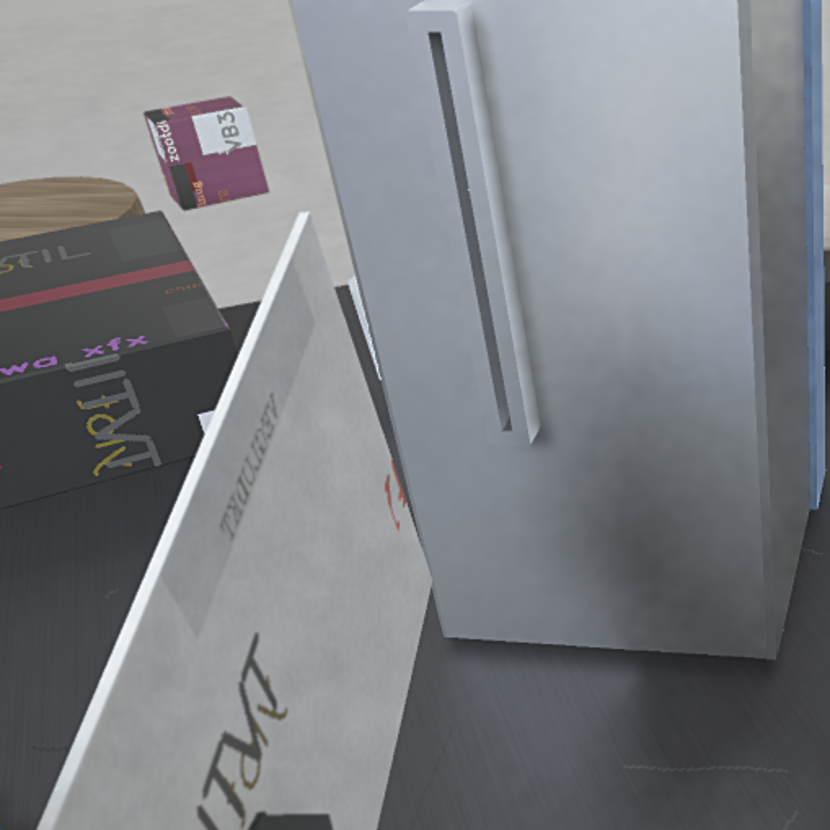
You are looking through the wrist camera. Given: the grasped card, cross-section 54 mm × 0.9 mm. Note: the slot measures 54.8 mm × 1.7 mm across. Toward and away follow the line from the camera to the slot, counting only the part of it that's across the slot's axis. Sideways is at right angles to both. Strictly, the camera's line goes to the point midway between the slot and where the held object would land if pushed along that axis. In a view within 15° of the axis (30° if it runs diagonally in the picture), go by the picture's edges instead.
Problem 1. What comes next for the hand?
Swing the grasped card's back end 15° left and 3° toward the camera, pivoting on its tip. Move the grasped card 4 mm left and 4 mm toward the camera. Then slide it straight in.
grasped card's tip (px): (376,421)
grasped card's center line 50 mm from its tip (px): (262,808)
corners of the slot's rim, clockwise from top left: (428,38), (442,38), (511,427), (500,426)
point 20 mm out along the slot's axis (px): (418,314)
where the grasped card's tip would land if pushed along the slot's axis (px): (481,291)
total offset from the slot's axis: 6 mm
